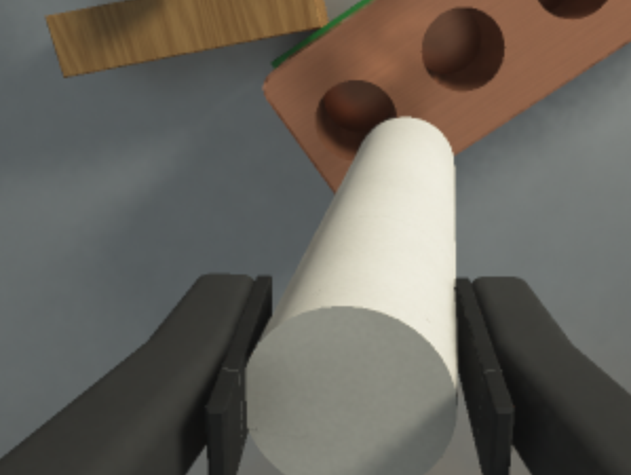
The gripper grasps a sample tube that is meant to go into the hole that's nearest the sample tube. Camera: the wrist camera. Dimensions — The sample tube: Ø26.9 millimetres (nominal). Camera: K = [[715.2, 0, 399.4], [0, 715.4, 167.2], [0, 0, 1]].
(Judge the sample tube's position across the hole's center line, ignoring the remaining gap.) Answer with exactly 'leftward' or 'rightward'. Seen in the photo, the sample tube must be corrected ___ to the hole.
leftward
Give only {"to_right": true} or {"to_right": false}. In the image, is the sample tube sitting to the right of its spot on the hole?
{"to_right": true}
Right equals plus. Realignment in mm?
-14 mm
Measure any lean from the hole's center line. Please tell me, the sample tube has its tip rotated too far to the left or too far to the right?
Too far to the right.
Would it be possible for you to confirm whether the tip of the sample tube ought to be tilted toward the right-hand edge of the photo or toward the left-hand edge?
It ought to be tilted toward the left-hand edge.
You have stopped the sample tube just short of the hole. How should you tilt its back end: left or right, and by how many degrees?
Right, 6.5°
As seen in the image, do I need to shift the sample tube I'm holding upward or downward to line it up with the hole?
upward
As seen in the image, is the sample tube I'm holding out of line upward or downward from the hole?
downward
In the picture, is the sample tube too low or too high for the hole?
It's too low in the picture.
